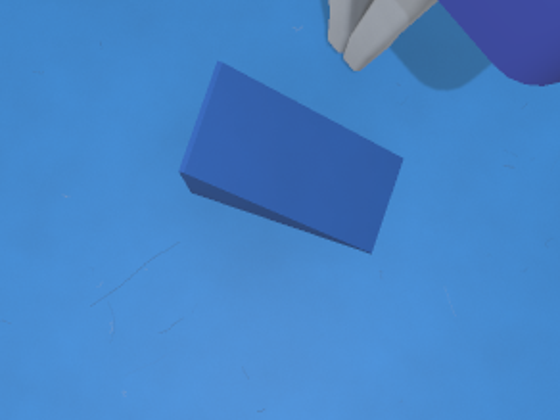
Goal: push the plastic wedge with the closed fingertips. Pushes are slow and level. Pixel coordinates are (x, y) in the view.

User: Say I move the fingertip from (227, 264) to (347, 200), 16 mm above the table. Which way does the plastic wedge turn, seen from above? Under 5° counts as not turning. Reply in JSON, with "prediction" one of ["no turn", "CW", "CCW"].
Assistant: {"prediction": "CCW"}
